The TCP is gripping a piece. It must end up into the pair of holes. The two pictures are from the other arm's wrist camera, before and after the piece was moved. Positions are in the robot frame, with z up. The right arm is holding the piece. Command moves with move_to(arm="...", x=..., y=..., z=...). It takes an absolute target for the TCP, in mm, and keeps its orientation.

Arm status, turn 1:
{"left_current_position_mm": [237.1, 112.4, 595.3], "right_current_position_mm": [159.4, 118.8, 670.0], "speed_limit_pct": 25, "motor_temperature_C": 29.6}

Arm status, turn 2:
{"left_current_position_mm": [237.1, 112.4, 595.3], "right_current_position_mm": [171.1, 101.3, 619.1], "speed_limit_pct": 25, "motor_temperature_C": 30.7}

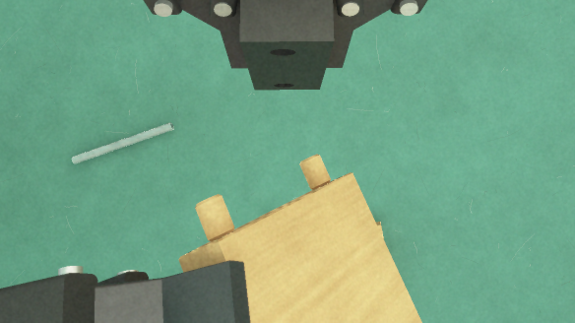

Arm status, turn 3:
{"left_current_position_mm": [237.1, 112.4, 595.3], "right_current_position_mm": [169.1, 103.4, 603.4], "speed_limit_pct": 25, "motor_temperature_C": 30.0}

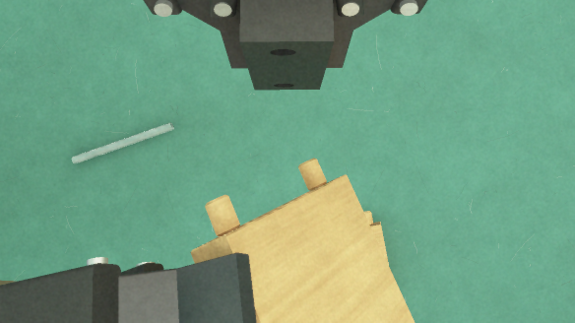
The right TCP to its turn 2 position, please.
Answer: move_to(arm="right", x=171.1, y=101.3, z=619.1)

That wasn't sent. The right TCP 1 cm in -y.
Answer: move_to(arm="right", x=169.1, y=93.4, z=603.4)

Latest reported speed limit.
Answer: 25%
